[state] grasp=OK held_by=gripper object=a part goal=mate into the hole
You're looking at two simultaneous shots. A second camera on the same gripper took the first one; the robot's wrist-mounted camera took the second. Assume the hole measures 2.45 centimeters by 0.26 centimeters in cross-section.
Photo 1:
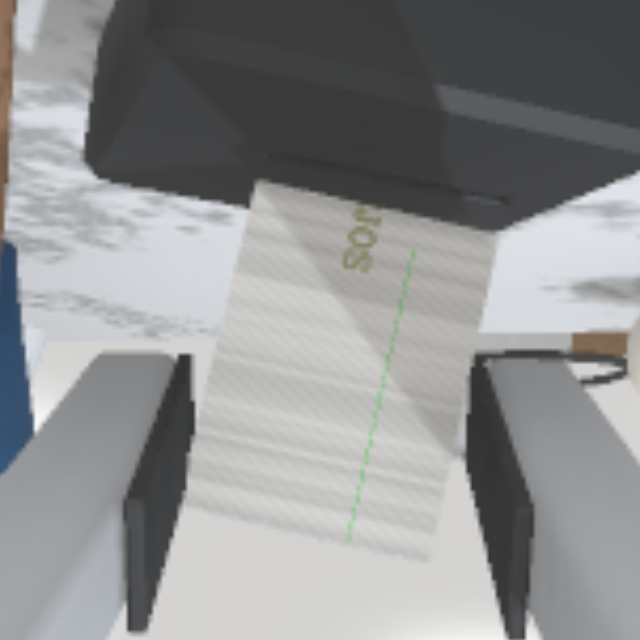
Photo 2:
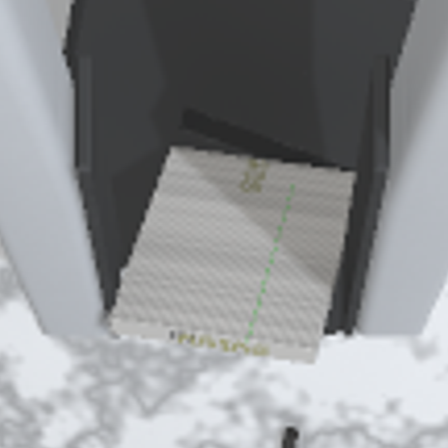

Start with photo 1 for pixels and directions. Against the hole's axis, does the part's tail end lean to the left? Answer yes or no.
Yes
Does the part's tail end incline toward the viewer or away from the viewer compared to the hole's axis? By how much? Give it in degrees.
Toward, 2°
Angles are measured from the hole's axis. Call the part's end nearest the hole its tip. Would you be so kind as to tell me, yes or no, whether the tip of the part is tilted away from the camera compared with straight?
Yes
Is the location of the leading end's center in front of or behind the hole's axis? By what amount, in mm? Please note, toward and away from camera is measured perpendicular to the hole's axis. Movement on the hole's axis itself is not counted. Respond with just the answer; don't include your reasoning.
0 mm
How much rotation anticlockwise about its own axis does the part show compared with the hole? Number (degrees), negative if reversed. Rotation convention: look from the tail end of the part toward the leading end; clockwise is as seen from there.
17
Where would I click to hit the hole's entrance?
[392, 179]
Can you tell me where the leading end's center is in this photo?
[377, 209]
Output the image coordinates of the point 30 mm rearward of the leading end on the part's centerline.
[307, 513]
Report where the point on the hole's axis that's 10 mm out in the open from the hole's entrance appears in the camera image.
[380, 280]
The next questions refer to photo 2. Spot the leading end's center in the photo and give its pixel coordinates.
[266, 167]
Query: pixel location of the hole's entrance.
[276, 154]
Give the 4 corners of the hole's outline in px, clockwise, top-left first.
[186, 109], [370, 178], [362, 196], [181, 128]
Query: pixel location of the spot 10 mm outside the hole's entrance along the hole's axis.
[269, 207]
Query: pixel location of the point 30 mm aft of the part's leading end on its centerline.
[214, 330]
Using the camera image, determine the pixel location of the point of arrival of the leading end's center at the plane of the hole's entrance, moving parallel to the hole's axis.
[268, 150]
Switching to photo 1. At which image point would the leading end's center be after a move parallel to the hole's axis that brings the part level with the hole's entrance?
[381, 177]
